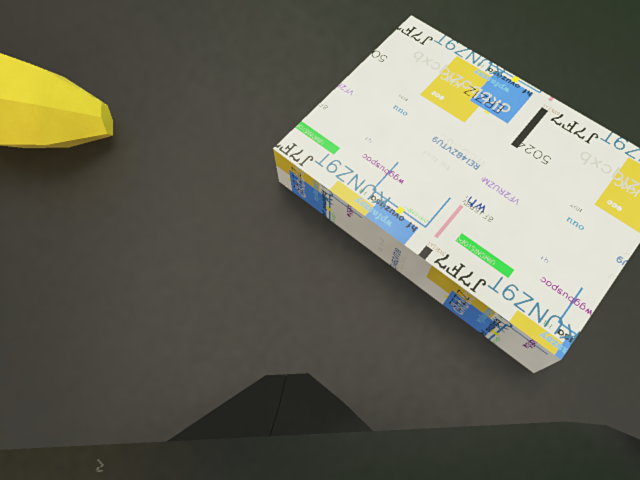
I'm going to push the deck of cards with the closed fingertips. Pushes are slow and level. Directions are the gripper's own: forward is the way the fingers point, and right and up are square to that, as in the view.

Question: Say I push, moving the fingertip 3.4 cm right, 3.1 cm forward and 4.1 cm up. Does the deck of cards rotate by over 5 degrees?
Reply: Yes

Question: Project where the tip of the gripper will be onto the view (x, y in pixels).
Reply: [402, 203]

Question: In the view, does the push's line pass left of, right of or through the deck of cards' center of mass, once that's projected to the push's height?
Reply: Left of it

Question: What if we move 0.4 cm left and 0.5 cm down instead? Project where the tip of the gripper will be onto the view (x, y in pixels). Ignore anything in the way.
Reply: [273, 409]
